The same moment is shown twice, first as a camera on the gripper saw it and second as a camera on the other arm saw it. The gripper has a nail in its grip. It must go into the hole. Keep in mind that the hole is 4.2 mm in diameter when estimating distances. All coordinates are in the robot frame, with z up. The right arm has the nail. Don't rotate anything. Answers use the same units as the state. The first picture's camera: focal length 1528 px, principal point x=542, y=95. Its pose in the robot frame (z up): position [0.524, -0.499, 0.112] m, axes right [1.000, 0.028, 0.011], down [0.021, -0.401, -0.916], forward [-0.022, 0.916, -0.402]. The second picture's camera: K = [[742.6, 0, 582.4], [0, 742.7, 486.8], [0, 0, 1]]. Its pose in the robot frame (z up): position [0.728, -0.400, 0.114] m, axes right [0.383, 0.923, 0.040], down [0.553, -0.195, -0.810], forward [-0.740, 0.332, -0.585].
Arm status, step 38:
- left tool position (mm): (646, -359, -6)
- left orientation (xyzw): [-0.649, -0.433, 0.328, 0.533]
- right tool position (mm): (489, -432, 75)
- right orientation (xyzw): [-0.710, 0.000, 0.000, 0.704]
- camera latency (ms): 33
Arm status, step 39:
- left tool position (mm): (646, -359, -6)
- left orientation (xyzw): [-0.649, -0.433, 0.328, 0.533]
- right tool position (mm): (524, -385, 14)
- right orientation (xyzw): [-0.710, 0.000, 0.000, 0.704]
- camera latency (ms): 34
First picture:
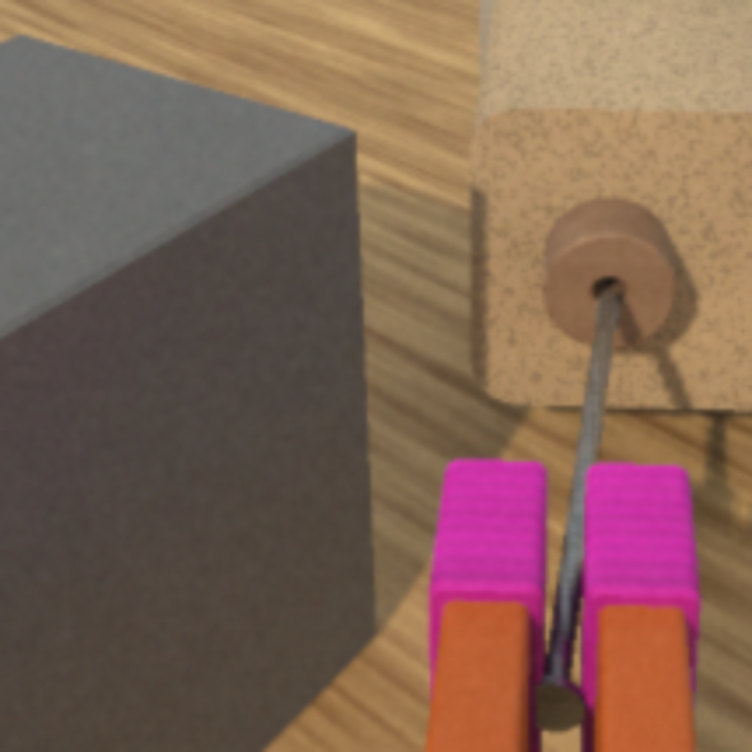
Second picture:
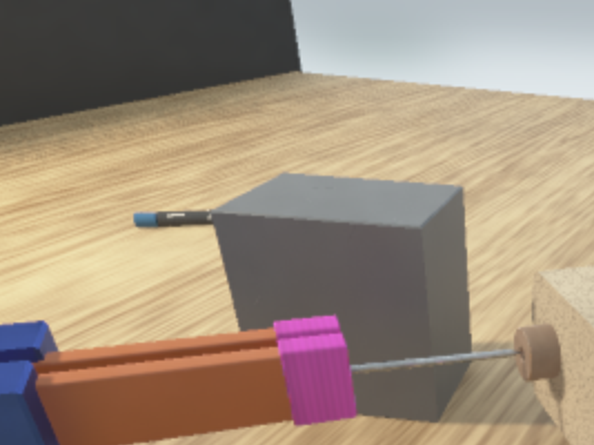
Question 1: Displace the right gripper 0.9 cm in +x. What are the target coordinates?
(533, -385, 14)
